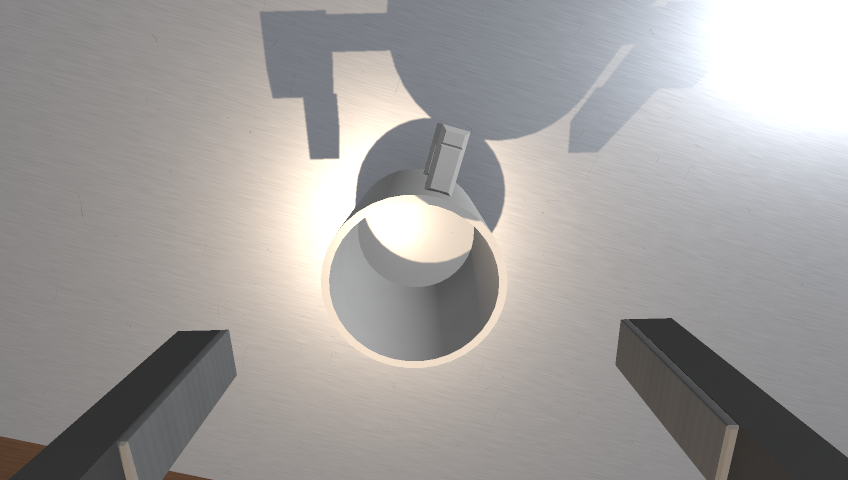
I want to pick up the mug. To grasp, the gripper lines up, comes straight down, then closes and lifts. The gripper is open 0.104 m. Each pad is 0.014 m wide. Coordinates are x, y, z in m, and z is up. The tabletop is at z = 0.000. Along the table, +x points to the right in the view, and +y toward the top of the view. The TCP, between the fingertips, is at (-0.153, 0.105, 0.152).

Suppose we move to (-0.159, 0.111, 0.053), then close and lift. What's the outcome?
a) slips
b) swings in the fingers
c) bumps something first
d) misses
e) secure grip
e
